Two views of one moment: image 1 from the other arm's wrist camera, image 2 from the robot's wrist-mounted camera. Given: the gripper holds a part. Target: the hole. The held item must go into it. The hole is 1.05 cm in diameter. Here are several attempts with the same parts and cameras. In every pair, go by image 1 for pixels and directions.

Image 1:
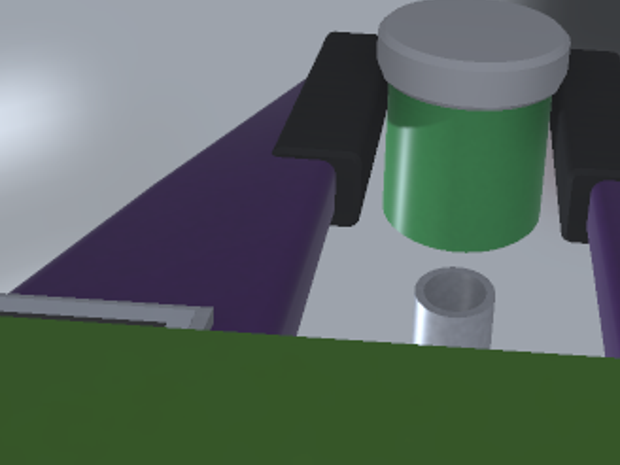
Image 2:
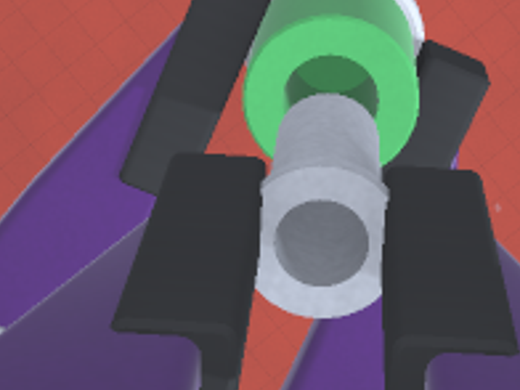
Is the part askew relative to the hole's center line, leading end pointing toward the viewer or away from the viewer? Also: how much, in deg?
0 degrees
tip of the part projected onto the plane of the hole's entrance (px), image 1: (461, 208)

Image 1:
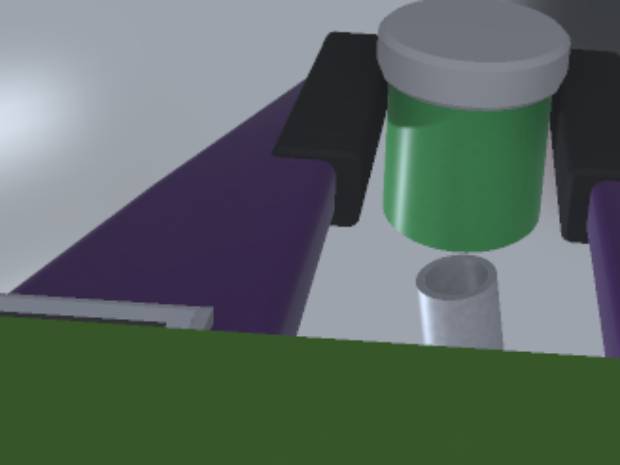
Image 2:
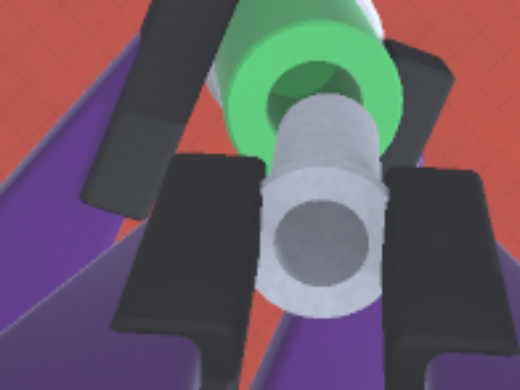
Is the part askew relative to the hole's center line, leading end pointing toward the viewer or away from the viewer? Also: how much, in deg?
3 degrees away
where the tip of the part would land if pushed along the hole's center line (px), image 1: (461, 208)

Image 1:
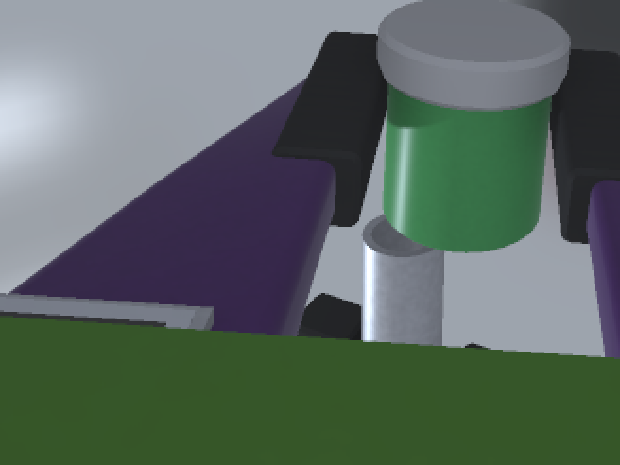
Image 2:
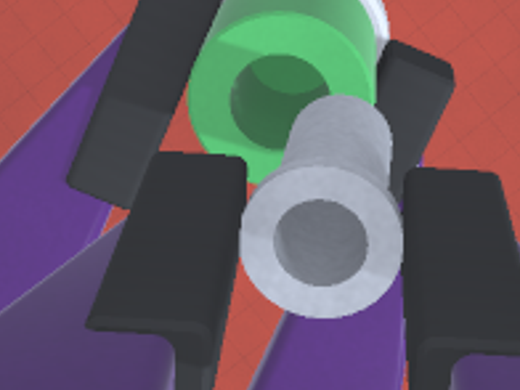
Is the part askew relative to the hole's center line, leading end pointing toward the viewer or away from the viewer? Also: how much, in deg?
1 degree away
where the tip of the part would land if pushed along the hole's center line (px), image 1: (405, 204)
